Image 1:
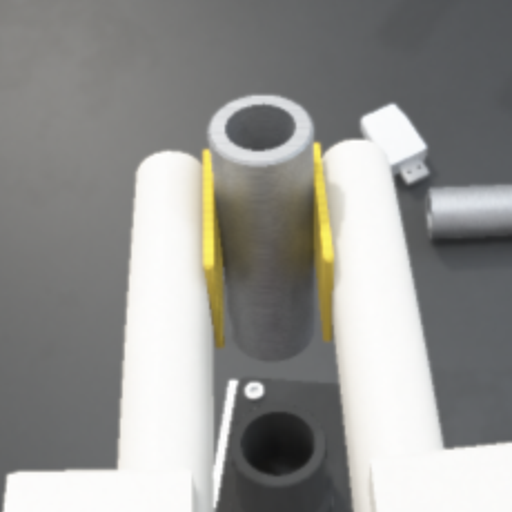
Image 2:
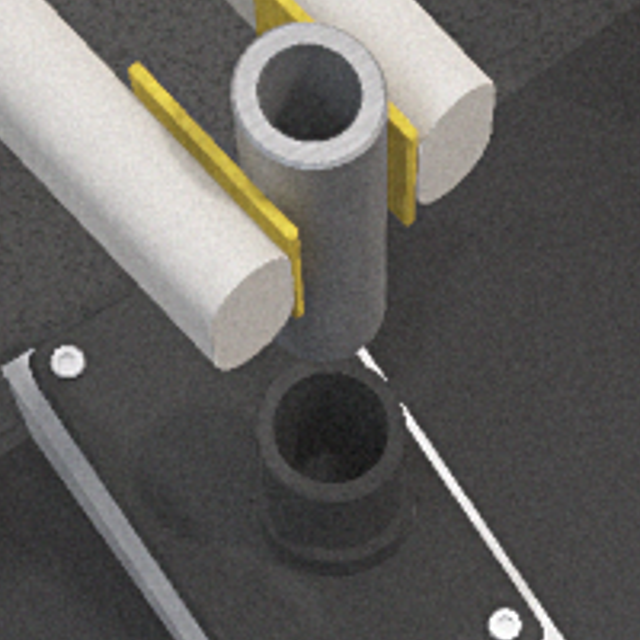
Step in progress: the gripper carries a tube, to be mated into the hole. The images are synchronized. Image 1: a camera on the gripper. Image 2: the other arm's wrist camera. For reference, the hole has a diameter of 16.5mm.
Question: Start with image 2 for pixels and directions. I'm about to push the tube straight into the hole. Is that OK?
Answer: Yes. It's lined up and straight, so guide it straight in.
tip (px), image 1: (272, 327)
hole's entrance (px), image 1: (278, 443)
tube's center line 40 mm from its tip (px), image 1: (262, 168)
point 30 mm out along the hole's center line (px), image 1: (273, 368)
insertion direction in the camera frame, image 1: [0.05, 0.71, 0.70]
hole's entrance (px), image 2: (331, 427)
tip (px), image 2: (321, 300)
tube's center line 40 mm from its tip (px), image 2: (312, 135)
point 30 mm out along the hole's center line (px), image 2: (326, 343)
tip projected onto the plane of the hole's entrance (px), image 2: (328, 429)
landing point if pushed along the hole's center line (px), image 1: (279, 443)
